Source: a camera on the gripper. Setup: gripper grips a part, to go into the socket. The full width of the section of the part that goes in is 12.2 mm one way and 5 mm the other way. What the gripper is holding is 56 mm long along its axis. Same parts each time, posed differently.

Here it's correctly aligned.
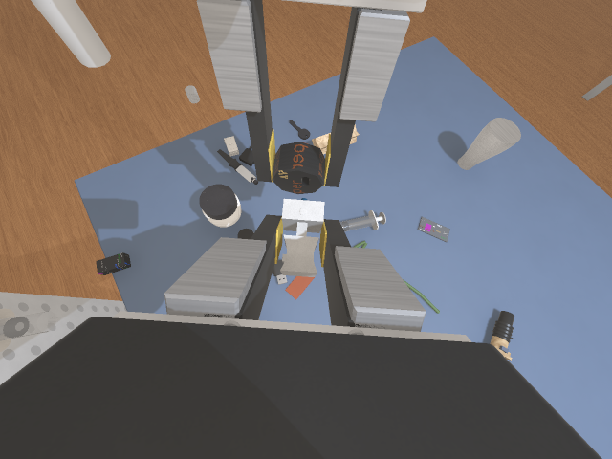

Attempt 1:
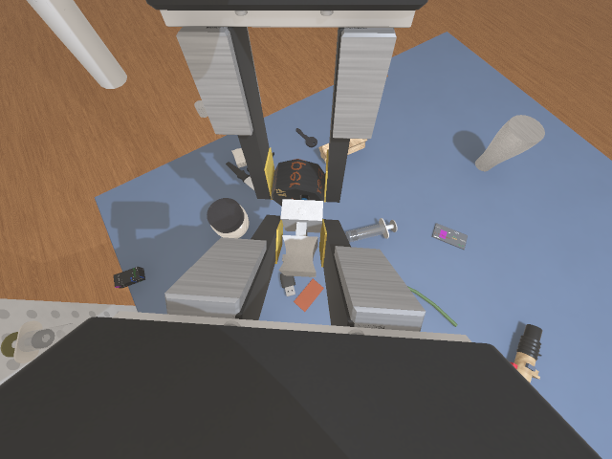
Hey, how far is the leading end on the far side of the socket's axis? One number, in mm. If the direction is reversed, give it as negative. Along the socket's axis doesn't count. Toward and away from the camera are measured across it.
-0.1
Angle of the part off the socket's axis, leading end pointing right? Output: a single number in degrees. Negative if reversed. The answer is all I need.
0
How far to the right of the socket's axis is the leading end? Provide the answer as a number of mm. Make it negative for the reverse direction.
-0.1
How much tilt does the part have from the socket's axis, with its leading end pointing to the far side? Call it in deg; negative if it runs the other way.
0
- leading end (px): x=304, y=201
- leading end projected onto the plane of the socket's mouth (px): x=304, y=198
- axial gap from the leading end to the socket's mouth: 2.3 mm

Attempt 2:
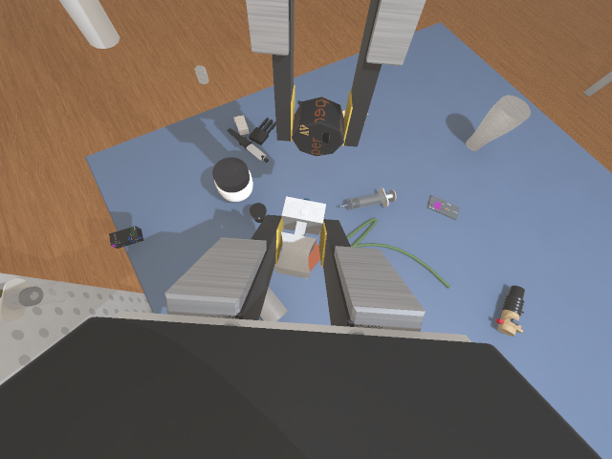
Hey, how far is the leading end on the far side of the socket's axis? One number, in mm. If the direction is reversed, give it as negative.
9.3
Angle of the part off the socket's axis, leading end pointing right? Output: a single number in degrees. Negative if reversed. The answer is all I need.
7
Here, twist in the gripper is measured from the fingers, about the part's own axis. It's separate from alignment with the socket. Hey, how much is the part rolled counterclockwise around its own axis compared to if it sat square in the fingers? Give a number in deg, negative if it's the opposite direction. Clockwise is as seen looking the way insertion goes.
0
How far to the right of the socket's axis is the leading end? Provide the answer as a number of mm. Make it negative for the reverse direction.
-11.8
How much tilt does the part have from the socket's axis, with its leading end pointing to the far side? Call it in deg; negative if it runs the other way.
1
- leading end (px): x=306, y=201
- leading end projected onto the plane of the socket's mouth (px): x=310, y=145
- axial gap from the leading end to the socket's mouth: 51.3 mm

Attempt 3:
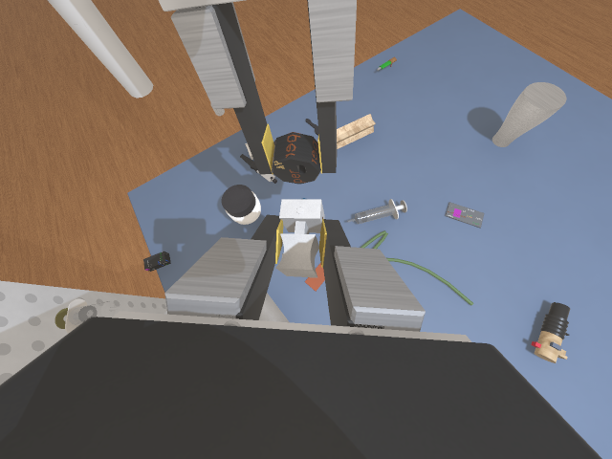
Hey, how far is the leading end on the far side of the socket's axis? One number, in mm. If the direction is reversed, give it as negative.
-3.0
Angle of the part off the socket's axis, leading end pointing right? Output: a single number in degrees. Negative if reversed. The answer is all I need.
1
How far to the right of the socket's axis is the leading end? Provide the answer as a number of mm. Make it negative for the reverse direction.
4.8
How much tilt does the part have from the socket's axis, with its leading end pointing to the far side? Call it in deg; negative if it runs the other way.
3
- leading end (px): x=305, y=201
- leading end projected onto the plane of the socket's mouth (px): x=307, y=168
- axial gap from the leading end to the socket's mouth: 29.4 mm

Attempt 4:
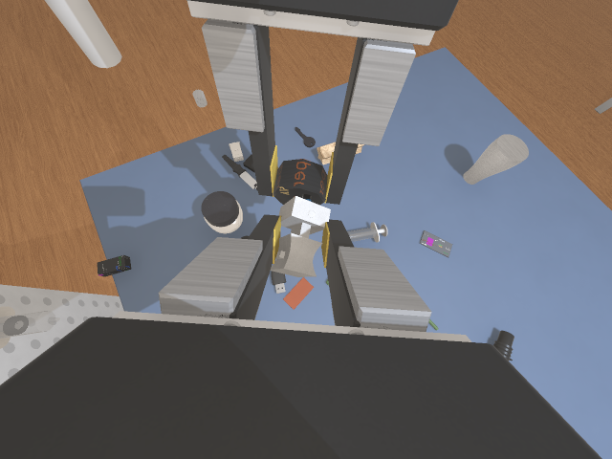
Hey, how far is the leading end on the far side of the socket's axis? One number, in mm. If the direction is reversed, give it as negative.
-3.0
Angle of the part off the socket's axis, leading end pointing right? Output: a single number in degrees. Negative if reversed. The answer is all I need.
4
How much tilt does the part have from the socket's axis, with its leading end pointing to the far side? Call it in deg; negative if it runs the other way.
0
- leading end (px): x=306, y=201
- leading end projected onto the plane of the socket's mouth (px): x=306, y=196
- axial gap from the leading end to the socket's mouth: 4.2 mm

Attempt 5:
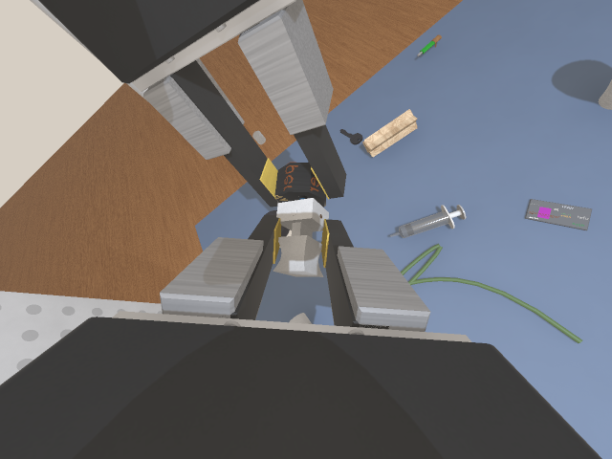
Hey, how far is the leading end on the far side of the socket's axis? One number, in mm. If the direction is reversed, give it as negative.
-0.5
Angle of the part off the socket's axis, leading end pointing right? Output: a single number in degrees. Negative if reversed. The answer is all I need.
0
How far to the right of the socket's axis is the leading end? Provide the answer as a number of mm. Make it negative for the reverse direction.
-0.1
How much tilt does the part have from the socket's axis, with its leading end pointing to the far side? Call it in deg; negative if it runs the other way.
0
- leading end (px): x=304, y=201
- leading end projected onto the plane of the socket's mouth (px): x=304, y=199
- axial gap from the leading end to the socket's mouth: 1.8 mm

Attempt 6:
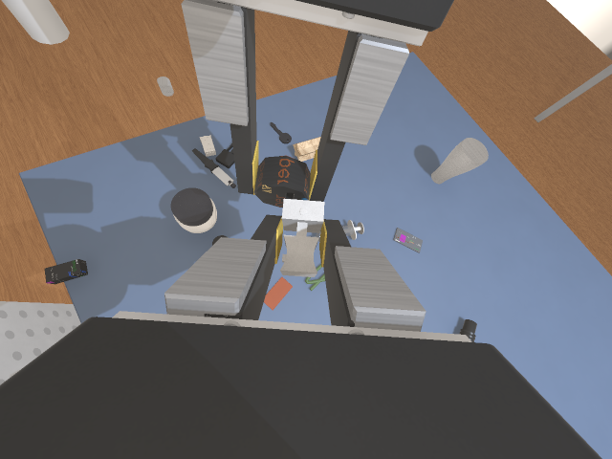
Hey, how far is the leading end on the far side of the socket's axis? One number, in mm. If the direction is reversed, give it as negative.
2.1
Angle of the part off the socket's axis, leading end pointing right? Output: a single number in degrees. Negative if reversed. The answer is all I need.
0
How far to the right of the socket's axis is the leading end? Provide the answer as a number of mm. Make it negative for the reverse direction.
11.2
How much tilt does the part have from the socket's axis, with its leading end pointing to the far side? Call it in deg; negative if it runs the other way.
0
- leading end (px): x=304, y=201
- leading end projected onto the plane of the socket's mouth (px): x=304, y=199
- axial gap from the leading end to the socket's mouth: 1.7 mm

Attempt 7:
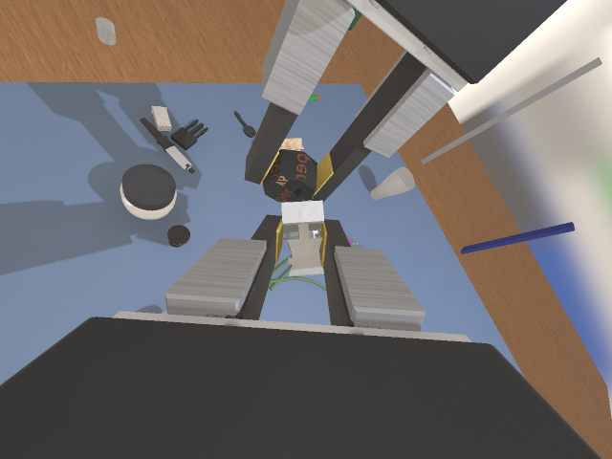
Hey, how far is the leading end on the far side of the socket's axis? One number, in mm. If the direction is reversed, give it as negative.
1.1
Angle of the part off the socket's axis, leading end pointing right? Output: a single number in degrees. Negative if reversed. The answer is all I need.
-7
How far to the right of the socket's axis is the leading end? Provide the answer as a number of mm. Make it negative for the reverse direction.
2.3
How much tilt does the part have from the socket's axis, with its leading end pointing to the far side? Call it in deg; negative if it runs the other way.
-7
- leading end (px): x=301, y=200
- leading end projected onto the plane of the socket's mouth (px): x=301, y=193
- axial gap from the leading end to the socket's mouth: 6.5 mm
